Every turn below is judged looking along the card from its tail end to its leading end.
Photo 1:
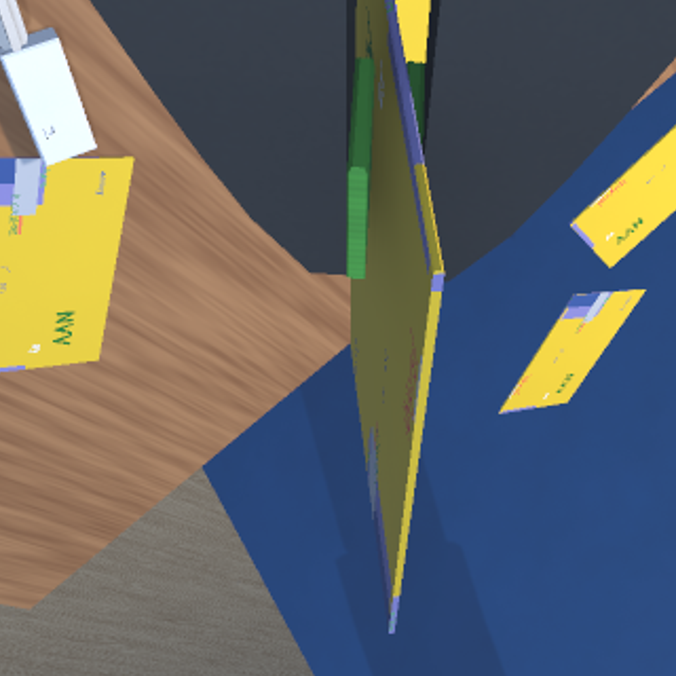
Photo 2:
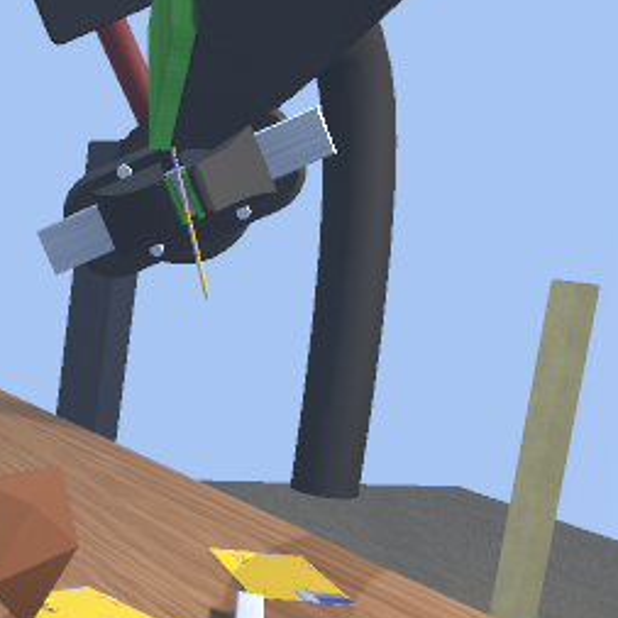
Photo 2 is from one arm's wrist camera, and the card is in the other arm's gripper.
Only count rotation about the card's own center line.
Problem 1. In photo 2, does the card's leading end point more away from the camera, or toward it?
toward
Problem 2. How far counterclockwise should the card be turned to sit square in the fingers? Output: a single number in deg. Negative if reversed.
-9
